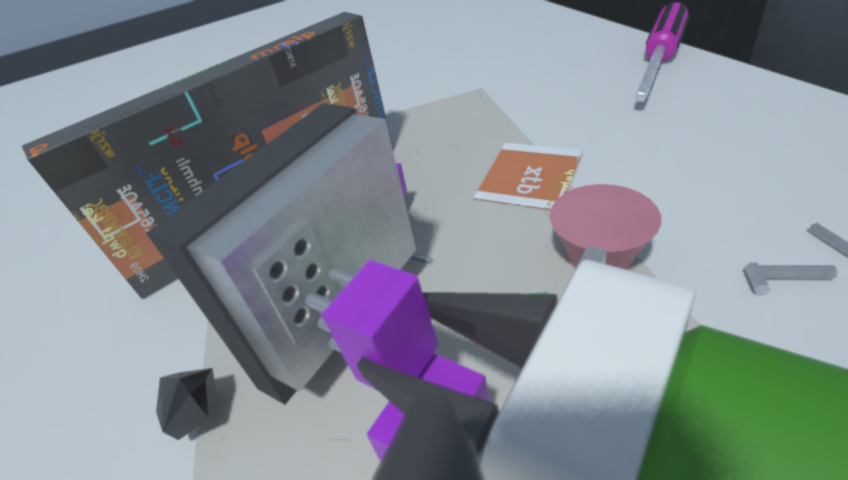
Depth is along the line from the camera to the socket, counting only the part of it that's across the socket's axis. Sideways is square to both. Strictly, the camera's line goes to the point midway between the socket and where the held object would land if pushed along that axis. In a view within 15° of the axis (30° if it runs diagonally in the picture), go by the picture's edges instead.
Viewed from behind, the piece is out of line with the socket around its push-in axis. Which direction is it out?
Counterclockwise
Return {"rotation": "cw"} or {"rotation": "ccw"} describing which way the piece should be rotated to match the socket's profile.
{"rotation": "cw"}
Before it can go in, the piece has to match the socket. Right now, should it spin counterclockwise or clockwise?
clockwise
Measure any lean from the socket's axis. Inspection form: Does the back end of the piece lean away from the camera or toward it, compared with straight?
The back end leans 2° toward the camera.
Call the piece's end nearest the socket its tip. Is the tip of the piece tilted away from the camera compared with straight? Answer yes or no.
yes
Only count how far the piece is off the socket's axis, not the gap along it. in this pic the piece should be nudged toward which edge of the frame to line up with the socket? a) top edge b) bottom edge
a
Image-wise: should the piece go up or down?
Up
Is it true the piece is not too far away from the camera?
No
